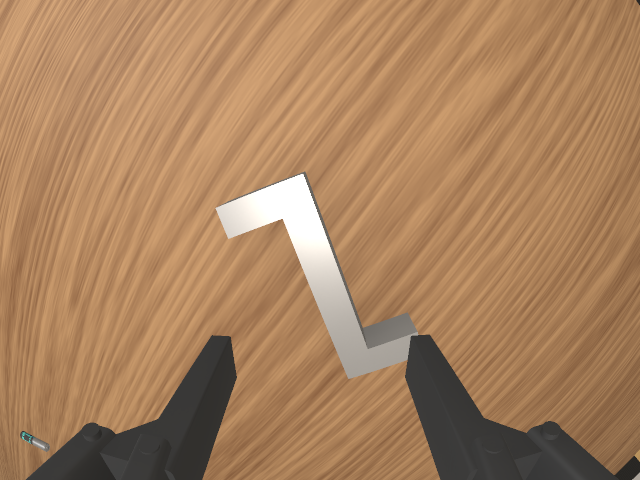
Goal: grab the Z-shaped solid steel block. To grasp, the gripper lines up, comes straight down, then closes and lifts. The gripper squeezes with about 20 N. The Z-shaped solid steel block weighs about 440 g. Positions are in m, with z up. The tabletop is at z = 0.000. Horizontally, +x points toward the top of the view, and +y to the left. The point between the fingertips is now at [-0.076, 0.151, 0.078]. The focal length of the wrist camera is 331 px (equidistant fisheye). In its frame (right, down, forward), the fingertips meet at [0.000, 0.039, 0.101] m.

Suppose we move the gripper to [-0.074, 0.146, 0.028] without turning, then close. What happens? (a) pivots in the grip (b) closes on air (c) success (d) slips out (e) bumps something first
b

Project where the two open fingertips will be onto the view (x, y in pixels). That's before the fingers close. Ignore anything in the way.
[270, 294] and [394, 293]
